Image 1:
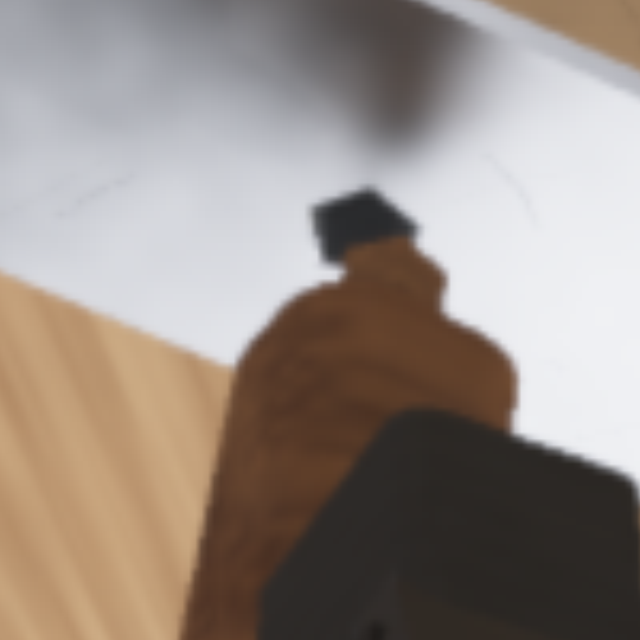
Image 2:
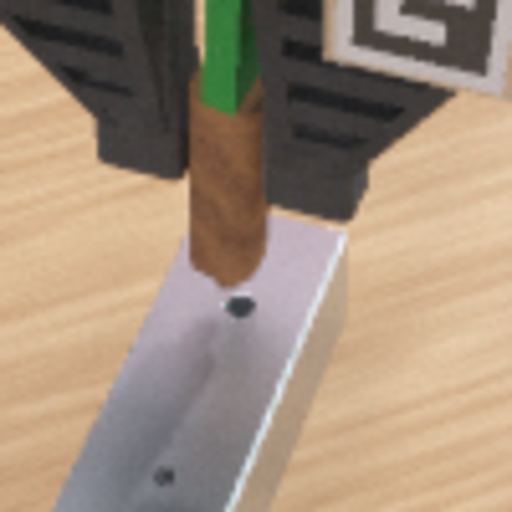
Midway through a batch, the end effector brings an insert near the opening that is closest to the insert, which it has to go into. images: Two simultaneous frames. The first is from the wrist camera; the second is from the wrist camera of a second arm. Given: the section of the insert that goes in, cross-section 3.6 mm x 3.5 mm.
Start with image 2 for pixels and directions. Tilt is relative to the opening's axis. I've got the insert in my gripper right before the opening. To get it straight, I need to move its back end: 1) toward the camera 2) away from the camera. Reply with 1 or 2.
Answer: 2
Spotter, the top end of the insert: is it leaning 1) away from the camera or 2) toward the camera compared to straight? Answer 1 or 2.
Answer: 2
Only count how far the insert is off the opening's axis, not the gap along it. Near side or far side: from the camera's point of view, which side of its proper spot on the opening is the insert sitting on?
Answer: Far side
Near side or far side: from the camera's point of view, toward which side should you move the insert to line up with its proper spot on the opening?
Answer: Near side
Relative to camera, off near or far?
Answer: Far
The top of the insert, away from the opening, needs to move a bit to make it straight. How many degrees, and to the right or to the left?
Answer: 5° to the left
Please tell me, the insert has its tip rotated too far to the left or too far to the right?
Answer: Too far to the left.
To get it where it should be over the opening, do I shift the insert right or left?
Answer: right
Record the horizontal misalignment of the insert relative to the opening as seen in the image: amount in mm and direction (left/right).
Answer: 1.5 mm left
